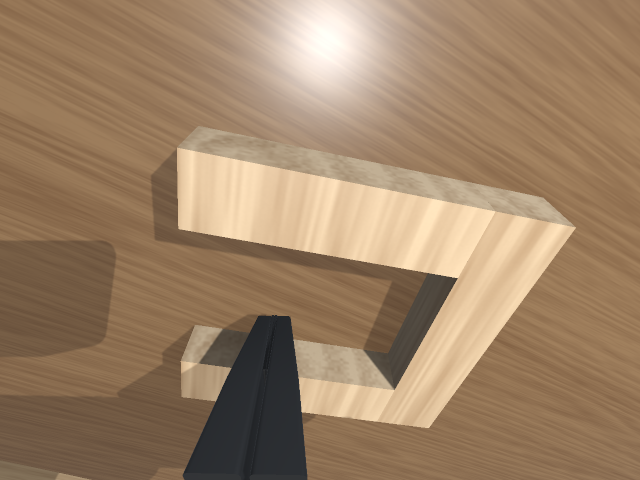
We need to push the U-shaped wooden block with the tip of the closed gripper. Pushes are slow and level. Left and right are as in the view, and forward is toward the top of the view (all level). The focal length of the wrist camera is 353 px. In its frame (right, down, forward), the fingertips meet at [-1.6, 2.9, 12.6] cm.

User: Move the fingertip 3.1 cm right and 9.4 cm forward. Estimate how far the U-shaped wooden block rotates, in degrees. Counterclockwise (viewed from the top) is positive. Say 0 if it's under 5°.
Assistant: -24
